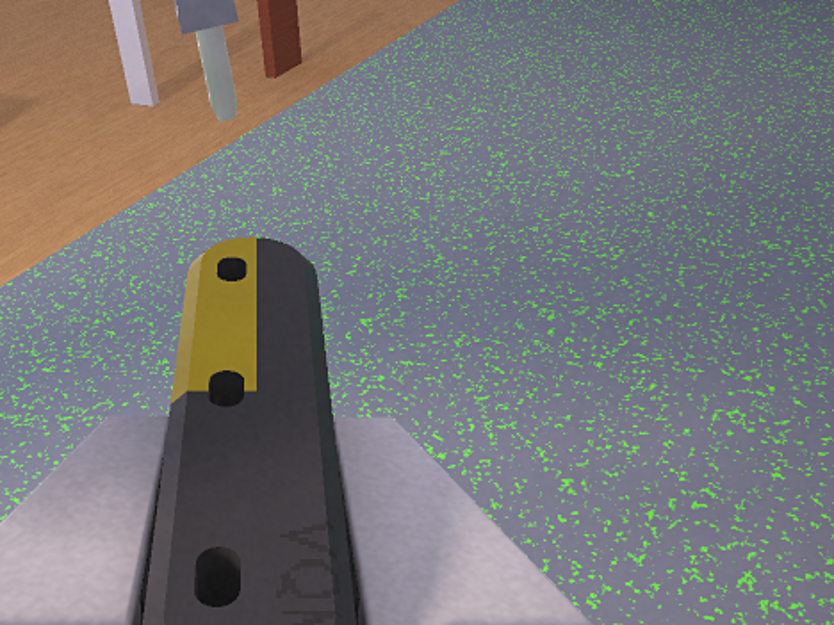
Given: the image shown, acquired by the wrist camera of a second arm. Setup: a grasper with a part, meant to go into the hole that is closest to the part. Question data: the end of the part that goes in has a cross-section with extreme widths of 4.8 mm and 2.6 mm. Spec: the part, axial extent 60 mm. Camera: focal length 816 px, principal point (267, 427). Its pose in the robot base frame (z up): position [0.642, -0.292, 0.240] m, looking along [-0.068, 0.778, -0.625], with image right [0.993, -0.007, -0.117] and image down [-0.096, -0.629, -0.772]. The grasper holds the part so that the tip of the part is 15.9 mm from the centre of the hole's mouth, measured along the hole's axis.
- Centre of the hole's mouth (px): (231, 268)
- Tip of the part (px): (225, 113)
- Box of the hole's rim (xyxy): [216, 257, 246, 281]
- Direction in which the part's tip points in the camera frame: [0.16, 0.71, 0.68]
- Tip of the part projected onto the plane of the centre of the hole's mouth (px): (227, 252)
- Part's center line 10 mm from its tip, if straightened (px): (224, 8)
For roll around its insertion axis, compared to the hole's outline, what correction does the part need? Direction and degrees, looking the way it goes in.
Clockwise 8°
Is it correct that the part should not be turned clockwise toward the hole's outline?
No
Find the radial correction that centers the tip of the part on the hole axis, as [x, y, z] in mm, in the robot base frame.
[0.6, -3.8, -0.2]
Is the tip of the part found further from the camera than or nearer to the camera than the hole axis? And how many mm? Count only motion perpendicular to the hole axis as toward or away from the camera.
Further, 3.8 mm
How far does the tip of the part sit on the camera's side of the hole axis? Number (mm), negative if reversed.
-3.8
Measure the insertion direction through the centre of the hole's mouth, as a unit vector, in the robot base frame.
[-0.13, 0.02, -0.99]
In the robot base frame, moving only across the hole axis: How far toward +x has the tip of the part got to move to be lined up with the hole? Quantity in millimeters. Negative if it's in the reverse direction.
0.6
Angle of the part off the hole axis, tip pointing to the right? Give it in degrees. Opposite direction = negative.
10
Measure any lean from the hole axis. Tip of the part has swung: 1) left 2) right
2
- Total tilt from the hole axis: 11°
